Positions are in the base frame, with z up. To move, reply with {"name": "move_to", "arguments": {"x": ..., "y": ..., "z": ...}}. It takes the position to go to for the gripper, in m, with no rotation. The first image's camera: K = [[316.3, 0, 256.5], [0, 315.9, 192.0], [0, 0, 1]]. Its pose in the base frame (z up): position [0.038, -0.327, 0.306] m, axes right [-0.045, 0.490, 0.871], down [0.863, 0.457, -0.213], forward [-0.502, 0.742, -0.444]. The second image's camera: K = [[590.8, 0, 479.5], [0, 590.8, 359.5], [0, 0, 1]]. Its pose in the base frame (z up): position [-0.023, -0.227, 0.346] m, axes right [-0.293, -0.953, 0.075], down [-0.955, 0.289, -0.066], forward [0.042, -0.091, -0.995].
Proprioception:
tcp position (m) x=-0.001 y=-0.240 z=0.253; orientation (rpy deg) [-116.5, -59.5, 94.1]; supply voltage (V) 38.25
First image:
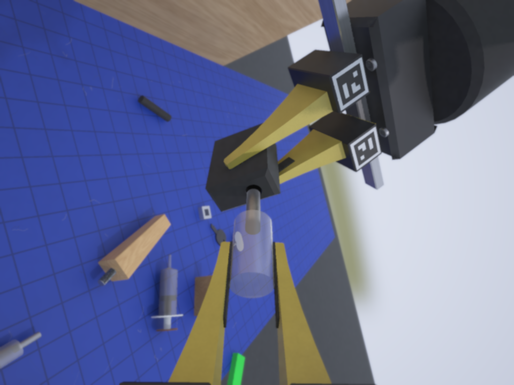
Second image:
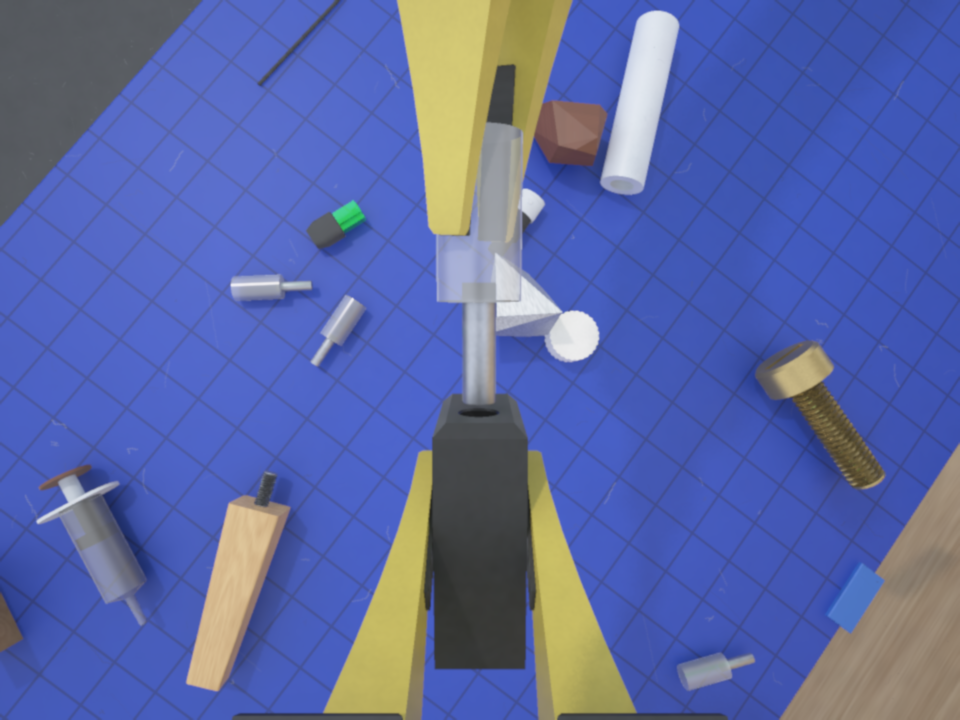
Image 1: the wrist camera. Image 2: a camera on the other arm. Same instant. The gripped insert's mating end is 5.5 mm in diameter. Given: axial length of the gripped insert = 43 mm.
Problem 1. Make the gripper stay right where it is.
{"name": "move_to", "arguments": {"x": -0.001, "y": -0.240, "z": 0.253}}
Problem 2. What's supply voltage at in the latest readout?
38.25 V
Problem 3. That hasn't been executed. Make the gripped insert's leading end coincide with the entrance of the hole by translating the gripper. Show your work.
Now at x=-0.001 y=-0.240 z=0.253
Move by x=-0.002 y=0.001 z=0.000
x: -0.001 - 0.002 = -0.003
y: -0.240 + 0.001 = -0.239
z: 0.253 + 0.000 = 0.253
Answer: {"name": "move_to", "arguments": {"x": -0.003, "y": -0.239, "z": 0.253}}
